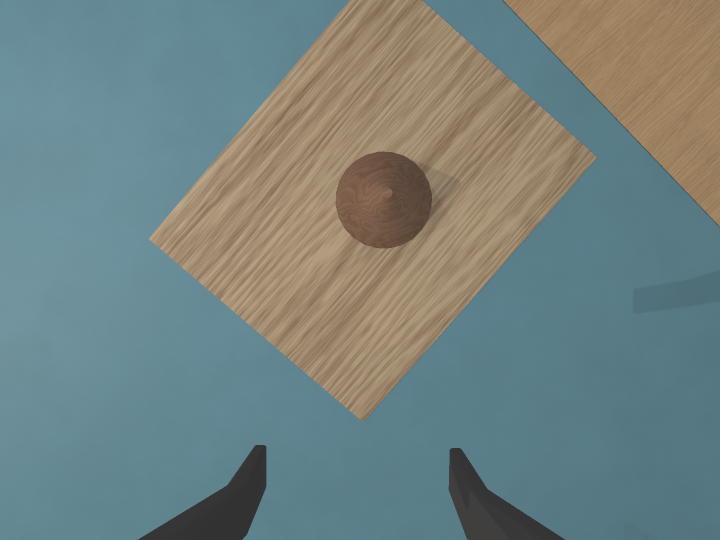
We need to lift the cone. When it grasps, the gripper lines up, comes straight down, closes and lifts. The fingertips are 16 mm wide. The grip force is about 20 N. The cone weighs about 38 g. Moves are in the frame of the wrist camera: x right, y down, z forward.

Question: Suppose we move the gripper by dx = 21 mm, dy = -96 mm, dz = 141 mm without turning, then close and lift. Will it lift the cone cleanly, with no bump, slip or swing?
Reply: No.
